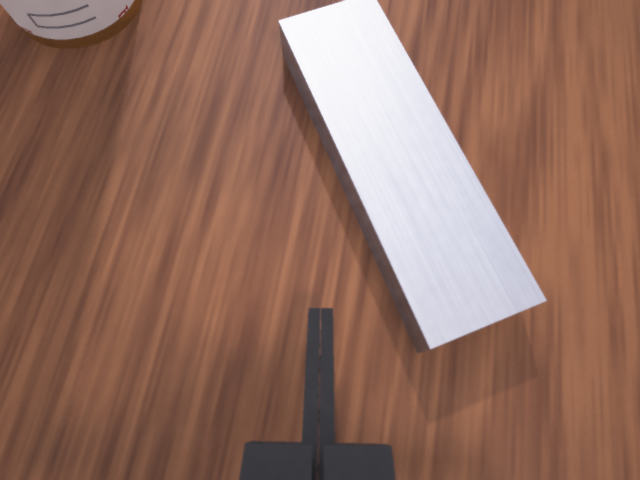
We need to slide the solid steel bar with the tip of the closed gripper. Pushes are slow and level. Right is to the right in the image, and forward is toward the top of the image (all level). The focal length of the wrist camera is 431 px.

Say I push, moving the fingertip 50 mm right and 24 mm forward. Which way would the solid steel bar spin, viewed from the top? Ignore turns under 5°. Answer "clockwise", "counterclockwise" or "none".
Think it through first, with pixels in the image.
The push goes from [320, 326] to [479, 250].
In the image, it goes mostly right.
The center of mass is at [392, 157].
The push's line passes below the center of mass.
Pushing right, below the center of mass, turns it counterclockwise.
Answer: counterclockwise

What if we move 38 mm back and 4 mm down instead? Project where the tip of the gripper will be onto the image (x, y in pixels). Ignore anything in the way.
[320, 464]

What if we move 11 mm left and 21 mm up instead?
[277, 314]

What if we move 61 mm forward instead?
[320, 145]

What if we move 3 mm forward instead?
[320, 317]

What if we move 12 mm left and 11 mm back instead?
[279, 365]
